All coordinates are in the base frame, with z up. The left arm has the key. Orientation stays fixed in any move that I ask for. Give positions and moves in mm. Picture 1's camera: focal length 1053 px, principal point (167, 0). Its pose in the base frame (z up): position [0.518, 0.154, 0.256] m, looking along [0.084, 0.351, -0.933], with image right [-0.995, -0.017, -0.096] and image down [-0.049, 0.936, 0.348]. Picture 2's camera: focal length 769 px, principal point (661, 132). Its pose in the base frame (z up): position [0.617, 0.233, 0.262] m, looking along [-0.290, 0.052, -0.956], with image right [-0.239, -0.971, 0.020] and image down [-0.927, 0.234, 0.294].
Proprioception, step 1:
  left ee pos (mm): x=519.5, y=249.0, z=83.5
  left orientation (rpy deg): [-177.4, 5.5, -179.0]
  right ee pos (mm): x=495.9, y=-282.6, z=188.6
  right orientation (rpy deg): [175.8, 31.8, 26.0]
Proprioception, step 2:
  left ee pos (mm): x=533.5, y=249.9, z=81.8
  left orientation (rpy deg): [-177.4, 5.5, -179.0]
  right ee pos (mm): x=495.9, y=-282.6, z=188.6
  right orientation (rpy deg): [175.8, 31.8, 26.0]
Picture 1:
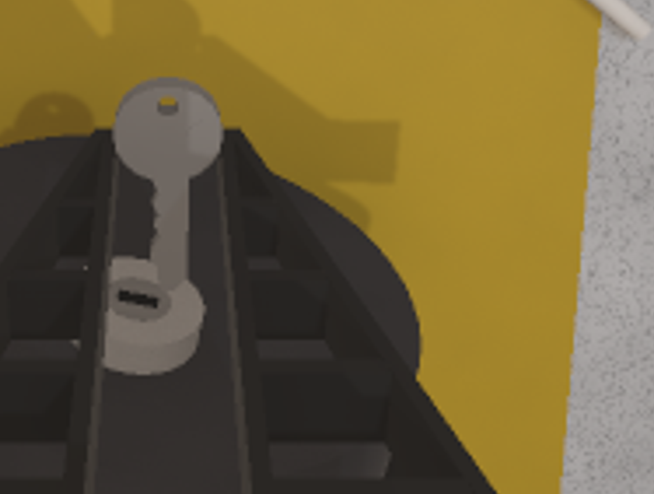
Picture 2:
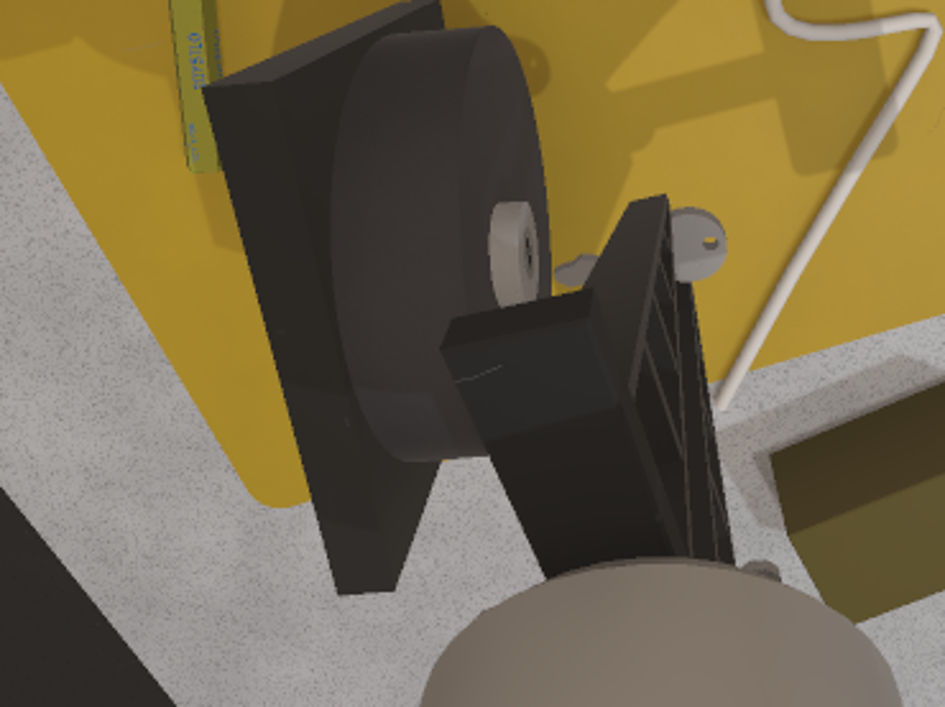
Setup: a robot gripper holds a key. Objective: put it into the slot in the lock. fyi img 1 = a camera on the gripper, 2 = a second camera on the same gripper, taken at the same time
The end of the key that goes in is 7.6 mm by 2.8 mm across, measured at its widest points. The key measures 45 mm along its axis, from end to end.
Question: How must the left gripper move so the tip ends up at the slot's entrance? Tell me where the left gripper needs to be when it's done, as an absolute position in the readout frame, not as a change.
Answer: x=539.7, y=255.5, z=79.0
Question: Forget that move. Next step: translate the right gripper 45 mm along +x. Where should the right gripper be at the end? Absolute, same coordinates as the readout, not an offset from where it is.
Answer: x=540.9, y=-282.6, z=188.6
